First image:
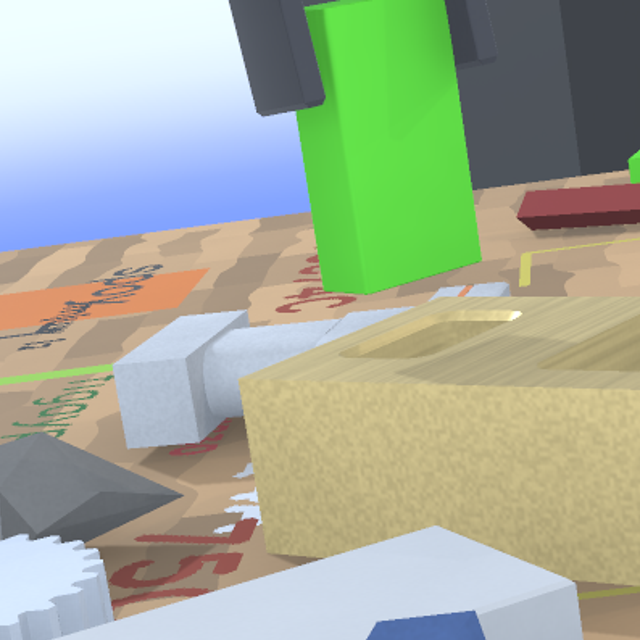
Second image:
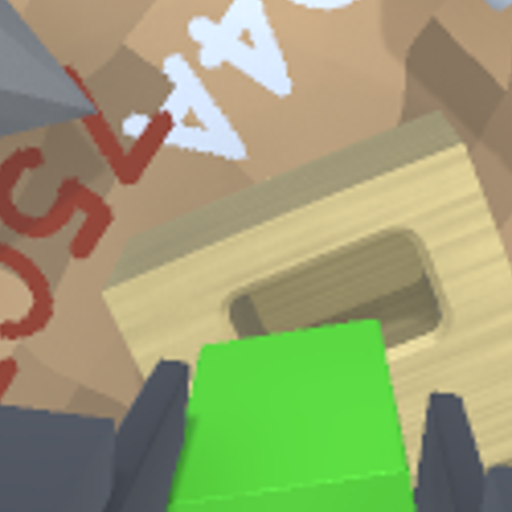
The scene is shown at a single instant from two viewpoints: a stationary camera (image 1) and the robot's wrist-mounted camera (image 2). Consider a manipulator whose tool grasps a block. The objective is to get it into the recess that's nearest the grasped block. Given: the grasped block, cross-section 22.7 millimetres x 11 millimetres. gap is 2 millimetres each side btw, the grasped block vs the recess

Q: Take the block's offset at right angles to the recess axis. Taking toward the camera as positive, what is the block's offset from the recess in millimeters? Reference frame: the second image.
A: -3 mm
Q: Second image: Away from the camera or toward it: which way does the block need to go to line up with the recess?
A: toward
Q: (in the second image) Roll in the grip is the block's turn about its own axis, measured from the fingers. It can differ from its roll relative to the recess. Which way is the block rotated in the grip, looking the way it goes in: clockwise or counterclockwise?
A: counterclockwise
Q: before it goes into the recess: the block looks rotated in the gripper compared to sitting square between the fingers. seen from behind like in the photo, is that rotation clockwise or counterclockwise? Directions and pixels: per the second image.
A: counterclockwise
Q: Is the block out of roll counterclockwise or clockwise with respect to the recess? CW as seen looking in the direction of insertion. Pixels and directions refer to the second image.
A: clockwise
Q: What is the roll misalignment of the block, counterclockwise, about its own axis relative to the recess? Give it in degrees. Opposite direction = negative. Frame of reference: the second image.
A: -14
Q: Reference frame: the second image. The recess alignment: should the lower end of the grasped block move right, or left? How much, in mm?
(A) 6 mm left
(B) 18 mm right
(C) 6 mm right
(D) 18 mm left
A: C
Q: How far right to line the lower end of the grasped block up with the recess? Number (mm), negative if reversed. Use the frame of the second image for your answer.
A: 6
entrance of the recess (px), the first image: [431, 333]
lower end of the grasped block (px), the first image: [403, 276]
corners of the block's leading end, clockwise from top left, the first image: [321, 291], [437, 258], [484, 260], [367, 295]
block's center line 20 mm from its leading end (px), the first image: [383, 142]
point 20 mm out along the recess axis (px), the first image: [413, 204]
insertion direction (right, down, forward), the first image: [0.13, 0.96, 0.23]
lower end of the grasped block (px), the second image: [295, 371]
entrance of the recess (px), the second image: [335, 317]
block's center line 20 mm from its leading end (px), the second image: [295, 440]
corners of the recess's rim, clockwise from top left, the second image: [221, 305], [408, 229], [449, 329], [266, 401]
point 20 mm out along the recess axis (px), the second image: [341, 374]
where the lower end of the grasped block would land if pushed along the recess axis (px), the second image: [295, 342]
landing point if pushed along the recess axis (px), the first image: [413, 344]
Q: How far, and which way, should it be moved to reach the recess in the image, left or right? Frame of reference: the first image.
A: 3 mm right
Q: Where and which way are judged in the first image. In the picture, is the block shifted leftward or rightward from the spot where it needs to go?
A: It's shifted leftward.
